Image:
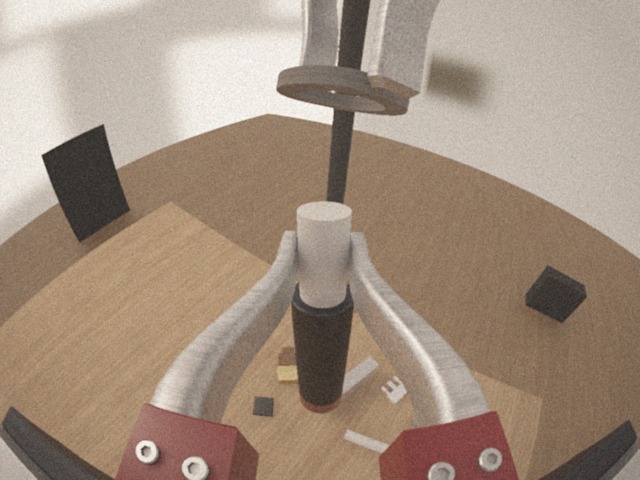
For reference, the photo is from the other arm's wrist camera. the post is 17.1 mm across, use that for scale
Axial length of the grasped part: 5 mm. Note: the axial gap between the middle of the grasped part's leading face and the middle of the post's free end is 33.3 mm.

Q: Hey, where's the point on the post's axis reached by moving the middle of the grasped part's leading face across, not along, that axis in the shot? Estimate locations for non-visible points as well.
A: x=326, y=100

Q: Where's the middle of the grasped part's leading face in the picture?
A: x=341, y=101

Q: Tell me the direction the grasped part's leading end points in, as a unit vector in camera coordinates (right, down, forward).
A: [-0.16, 0.92, 0.35]

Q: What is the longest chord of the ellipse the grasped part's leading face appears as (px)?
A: 133

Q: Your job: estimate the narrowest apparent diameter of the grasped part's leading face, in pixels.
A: 23

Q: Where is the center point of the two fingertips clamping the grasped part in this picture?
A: x=342, y=97

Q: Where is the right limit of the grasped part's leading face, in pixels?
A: x=404, y=114

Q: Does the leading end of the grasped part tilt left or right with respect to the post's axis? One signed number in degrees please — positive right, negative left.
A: -8.2

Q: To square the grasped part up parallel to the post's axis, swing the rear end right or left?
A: Left

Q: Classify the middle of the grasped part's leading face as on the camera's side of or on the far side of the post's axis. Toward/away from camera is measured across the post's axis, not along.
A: Far side

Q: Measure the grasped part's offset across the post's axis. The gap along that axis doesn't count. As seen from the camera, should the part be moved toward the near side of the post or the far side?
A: near

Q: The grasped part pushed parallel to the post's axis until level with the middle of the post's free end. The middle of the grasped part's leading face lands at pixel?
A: x=338, y=208

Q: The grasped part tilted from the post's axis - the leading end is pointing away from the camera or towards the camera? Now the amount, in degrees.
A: 5.4° towards

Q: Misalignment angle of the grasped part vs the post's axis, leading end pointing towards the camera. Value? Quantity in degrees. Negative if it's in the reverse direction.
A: 5.4

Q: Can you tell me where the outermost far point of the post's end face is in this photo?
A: x=325, y=201

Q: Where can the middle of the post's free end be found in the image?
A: x=324, y=210
